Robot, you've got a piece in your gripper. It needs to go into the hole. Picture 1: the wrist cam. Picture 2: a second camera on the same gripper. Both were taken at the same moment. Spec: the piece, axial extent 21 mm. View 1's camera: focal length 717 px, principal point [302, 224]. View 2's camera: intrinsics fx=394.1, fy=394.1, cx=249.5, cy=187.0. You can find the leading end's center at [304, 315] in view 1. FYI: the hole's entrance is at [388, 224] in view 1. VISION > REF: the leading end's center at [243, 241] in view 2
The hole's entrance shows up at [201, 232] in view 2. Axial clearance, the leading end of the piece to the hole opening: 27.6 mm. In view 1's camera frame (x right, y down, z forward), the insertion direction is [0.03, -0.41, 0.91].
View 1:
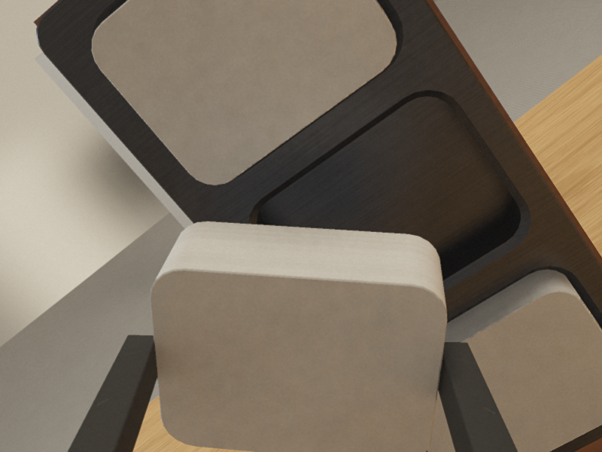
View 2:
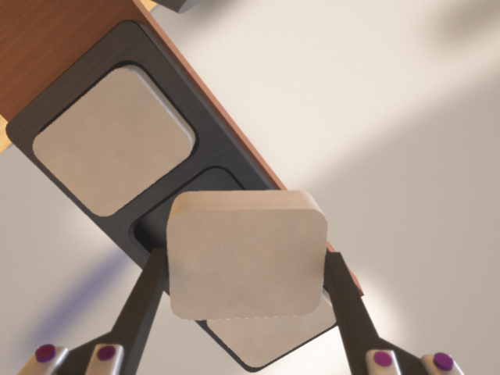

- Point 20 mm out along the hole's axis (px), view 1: [395, 259]
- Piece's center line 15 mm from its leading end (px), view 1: [297, 356]
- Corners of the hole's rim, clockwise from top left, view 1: [243, 220], [436, 85], [534, 228], [347, 343]
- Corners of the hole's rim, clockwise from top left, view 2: [125, 232], [218, 163], [277, 233], [186, 293]
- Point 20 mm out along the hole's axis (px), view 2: [197, 254]
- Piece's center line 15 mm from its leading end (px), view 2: [246, 259]
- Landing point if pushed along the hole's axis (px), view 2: [243, 212]
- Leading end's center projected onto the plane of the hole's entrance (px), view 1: [307, 260]

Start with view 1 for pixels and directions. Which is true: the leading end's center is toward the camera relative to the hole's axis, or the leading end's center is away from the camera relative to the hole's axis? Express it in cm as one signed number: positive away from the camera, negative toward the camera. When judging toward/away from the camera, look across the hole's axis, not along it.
0.89

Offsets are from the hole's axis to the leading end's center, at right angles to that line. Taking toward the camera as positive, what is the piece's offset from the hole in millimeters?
-8.9 mm

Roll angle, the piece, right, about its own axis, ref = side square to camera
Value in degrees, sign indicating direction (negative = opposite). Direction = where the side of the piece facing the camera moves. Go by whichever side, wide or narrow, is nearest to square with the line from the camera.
-7

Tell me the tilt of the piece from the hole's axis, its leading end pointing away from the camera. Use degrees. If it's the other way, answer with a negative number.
-3

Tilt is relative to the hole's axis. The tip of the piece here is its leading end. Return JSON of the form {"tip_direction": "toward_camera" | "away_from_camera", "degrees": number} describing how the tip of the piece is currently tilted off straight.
{"tip_direction": "toward_camera", "degrees": 3}

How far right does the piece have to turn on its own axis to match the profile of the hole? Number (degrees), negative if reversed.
-38

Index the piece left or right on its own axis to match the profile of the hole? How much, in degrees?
38 degrees left

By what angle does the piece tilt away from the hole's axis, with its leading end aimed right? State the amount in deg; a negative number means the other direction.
4

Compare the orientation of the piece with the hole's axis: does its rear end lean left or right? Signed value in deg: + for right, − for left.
-4

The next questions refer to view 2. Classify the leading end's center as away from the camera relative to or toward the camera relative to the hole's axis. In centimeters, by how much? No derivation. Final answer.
1.30 cm toward

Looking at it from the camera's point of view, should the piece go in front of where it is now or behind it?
behind
